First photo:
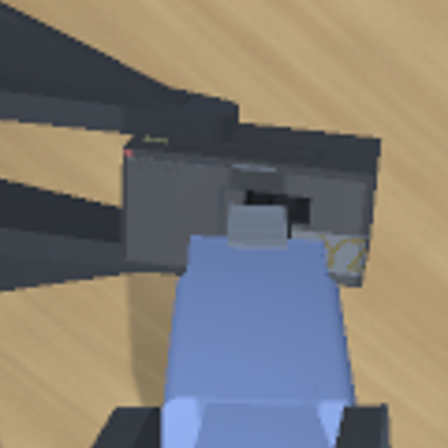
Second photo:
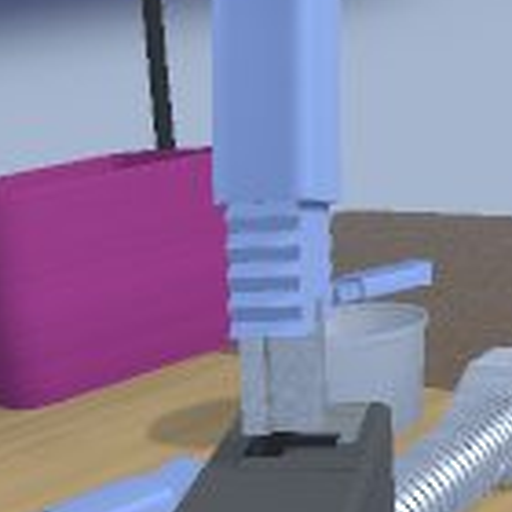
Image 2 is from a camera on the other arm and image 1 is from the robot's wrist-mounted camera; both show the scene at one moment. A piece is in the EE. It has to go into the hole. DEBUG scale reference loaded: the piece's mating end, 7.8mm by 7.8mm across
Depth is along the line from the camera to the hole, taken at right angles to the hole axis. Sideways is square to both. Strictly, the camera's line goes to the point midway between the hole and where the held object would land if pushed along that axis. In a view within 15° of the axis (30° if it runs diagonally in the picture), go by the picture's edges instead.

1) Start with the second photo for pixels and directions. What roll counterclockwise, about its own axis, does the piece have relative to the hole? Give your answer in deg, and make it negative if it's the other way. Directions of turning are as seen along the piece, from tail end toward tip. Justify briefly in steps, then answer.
Across its tip, its midline runs from (252, 429) to (325, 428)
Matched to the hole, that would run from (252, 429) to (325, 428)
So it's rolled about 0°
=> 0
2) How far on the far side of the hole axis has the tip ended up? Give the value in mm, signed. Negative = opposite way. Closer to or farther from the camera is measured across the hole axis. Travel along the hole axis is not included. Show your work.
The second photo: tip at (289, 428), hole at (294, 440)
The first photo: tip at (255, 229), hole at (275, 224)
Let g be the gap along the axis, d the offset away from the second photo's camera, and s the offset to the right in the second photo
s ≈ -0.5 mm
In the second photo it looks 1.3 mm out along the axis: 0.93 g + 0.36 d = 1.3
In the first photo it looks -2.3 mm across the axis (right is positive): 0.88 d + 0.48 s = -2.3
Solving: g = 2.3 mm, d = -2.3 mm
=> -2.3
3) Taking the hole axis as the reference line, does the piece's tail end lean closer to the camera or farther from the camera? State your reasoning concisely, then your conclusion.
If it were straight, the piece would be seen about 70° from end-on
It's seen about 80° from end-on
Its tail end leans 80 - 70 = 10° farther from the camera, so its tip points closer to the camera
=> farther
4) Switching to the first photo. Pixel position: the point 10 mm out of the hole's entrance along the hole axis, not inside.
(263, 255)
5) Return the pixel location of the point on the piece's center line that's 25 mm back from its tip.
(256, 316)
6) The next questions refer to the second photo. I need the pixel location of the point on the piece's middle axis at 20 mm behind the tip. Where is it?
(282, 235)
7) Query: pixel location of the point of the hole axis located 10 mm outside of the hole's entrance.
(288, 350)
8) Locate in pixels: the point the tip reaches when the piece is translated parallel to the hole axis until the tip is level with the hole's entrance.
(290, 448)
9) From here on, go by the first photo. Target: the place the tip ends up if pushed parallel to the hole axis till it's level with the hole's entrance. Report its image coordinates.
(258, 223)
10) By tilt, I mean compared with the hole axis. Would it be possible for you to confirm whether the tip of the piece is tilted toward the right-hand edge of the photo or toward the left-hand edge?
It is tilted toward the left-hand edge.
